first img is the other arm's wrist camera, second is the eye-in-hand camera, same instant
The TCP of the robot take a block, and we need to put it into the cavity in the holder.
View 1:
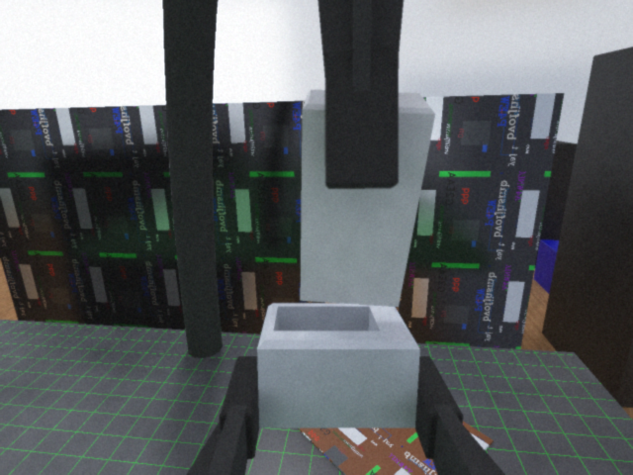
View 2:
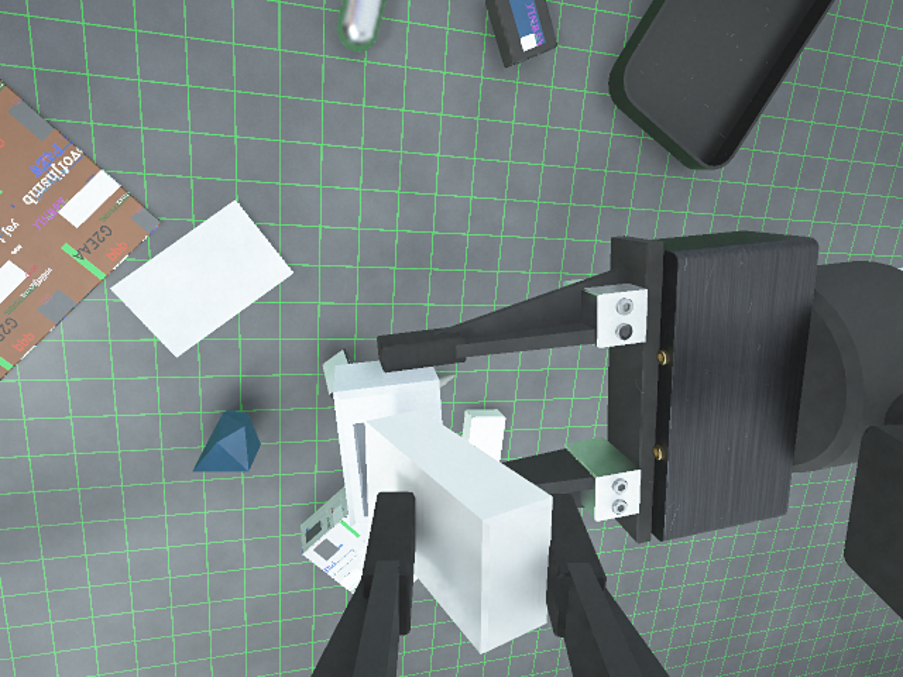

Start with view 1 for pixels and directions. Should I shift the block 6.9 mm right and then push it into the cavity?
No. That move goes the wrong way. Tilt the block's tail end 2.6° left and 21.0° to the far side, pivoting on its tip. Twist it 4.4° counterclockwise, as seen from its tail end. Shift the block 6.9 mm left. Then slide it straight in.
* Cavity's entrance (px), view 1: [325, 317]
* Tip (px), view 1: [348, 287]
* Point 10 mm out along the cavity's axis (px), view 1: [325, 286]
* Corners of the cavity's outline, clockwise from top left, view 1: [277, 306], [369, 306], [379, 331], [273, 331]
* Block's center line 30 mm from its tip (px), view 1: [356, 198]
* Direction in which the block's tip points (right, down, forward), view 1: [-0.02, 0.85, 0.53]
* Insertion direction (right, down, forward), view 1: [0.00, 0.98, 0.19]
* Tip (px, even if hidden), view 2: [392, 462]
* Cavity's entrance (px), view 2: [390, 467]
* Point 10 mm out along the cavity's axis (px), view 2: [393, 485]
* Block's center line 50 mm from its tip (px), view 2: [503, 562]
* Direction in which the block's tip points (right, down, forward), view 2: [-0.50, -0.19, 0.85]
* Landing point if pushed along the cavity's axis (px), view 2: [390, 445]
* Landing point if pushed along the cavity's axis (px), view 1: [347, 318]
